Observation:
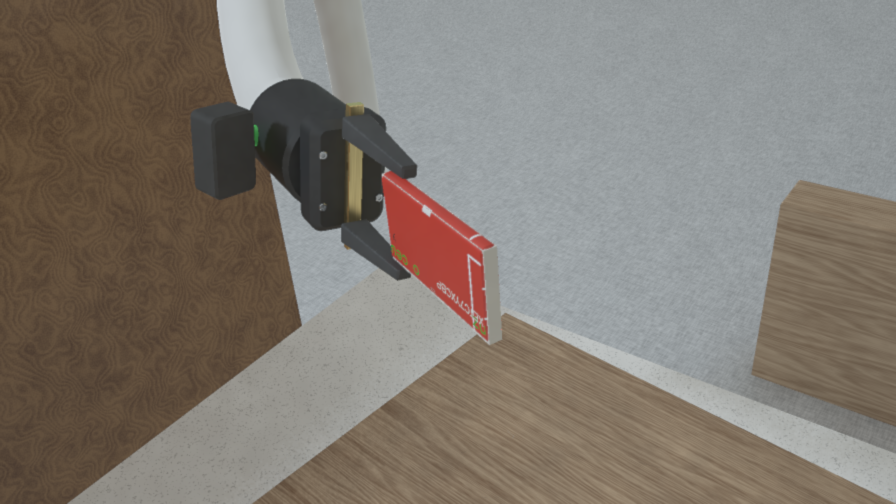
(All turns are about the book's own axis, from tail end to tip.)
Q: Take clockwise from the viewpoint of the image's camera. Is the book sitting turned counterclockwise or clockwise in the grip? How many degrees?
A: counterclockwise, 10°
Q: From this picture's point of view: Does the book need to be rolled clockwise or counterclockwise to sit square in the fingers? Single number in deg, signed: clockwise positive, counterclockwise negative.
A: +10
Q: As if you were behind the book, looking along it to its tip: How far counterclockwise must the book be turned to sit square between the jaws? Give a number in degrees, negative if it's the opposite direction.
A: +10
